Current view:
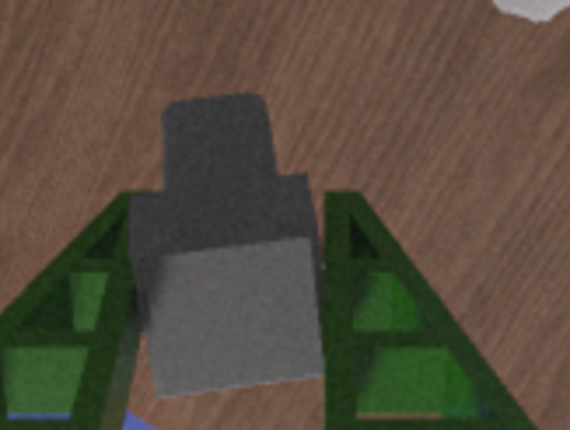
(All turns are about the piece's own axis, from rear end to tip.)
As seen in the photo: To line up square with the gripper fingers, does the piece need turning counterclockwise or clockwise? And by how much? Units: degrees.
5 deg clockwise
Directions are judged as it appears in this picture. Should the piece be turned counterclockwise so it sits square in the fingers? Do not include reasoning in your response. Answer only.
no
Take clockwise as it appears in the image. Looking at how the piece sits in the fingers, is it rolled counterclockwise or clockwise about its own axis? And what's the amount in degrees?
5 deg counterclockwise
